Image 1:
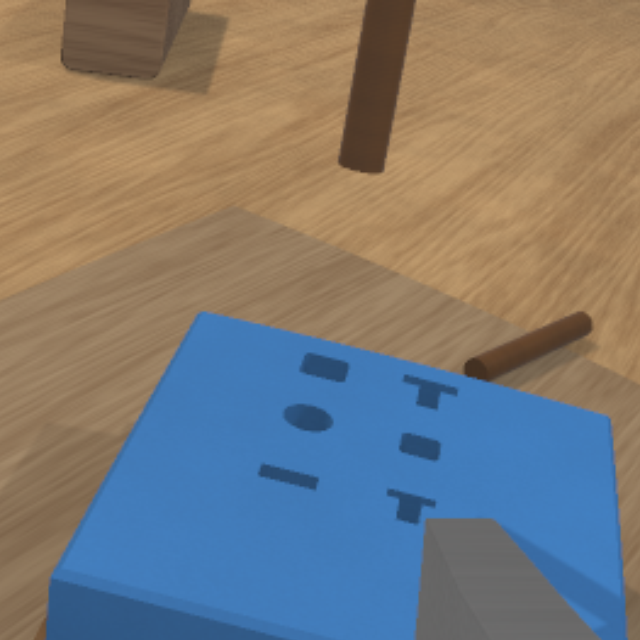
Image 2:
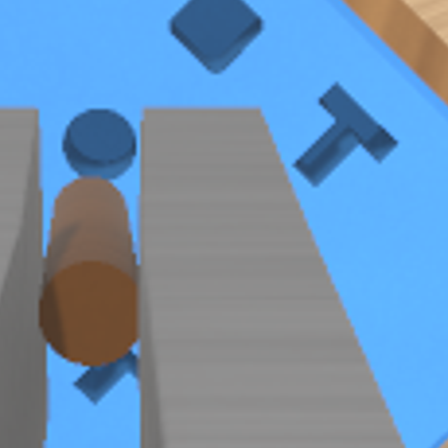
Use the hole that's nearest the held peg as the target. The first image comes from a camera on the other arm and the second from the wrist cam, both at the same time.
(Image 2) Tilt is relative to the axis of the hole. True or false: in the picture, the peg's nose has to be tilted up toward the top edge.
True
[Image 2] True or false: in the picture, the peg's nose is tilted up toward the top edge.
False
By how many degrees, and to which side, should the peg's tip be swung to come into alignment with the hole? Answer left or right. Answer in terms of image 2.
2 degrees, right
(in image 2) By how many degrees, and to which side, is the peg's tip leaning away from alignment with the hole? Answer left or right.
2 degrees, left
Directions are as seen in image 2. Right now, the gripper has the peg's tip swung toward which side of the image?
Left
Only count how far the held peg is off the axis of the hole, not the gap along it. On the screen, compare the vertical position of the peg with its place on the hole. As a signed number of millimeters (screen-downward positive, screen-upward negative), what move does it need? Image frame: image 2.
+1 mm
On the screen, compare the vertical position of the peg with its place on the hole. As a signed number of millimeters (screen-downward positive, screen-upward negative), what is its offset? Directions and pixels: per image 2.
-1 mm
